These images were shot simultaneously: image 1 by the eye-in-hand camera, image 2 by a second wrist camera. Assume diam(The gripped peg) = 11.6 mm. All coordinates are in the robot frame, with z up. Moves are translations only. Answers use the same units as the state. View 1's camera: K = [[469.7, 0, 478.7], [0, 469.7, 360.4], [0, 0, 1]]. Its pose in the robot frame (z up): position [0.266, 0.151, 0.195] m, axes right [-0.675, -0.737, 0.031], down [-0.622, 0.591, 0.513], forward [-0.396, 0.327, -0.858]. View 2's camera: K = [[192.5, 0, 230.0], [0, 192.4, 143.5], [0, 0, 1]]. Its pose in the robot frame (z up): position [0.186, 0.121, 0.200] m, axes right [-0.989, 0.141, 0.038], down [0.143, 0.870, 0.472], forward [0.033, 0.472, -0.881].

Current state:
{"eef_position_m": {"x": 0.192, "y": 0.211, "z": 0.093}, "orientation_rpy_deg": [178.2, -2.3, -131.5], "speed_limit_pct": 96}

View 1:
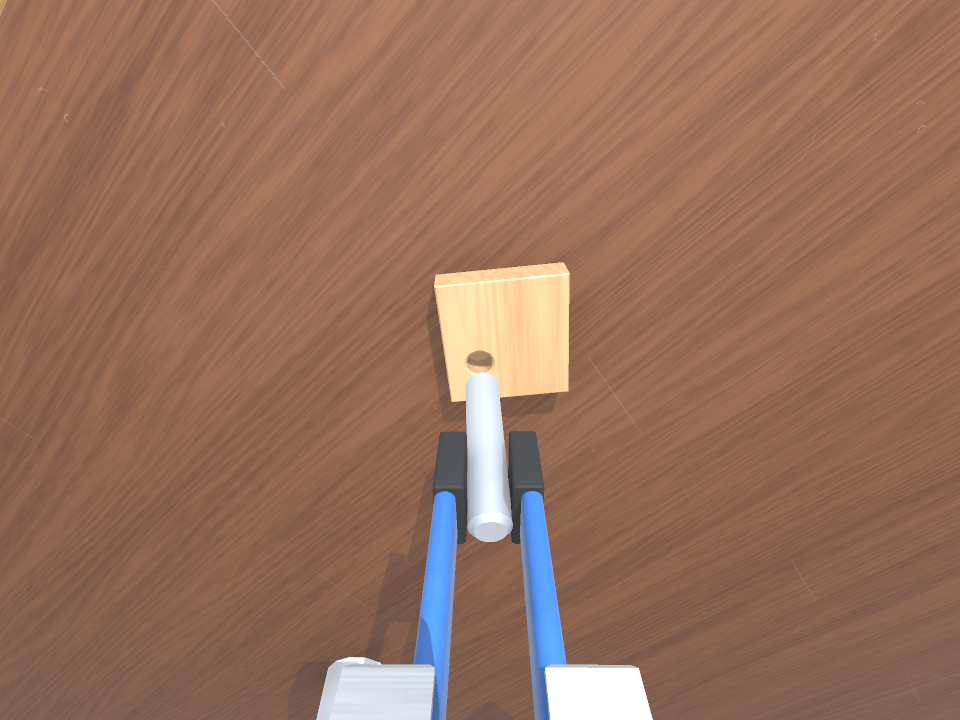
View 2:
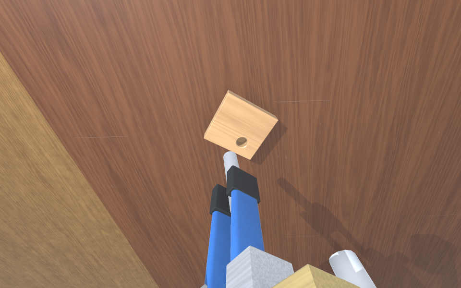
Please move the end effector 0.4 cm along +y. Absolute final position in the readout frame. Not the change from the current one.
{"x": 0.192, "y": 0.215, "z": 0.093}
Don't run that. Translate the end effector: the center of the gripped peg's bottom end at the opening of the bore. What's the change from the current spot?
{"x": -0.013, "y": 0.012, "z": -0.042}
